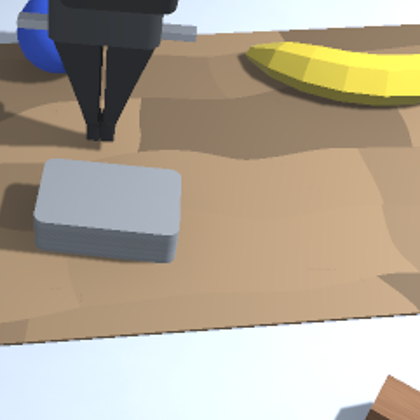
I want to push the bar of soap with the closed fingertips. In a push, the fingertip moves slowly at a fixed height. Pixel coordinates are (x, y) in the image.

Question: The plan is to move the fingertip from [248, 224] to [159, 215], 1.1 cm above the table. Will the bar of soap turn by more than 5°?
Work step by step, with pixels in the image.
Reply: In the image, it goes mostly left.
The center of mass is at [108, 209].
The push's line passes through the center of mass.
Pushing left, through the center of mass, slides it with almost no turn.
Answer: No
